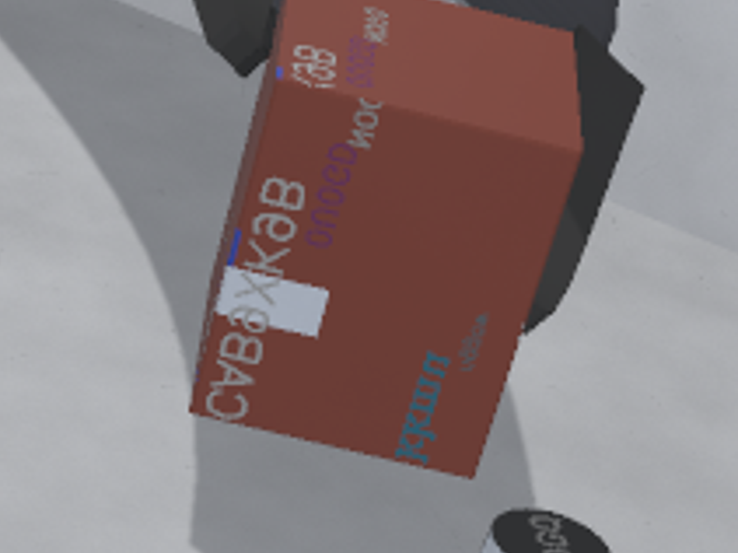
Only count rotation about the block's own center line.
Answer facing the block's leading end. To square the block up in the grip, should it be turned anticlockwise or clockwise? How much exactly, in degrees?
clockwise, 31°
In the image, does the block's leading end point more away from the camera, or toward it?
toward
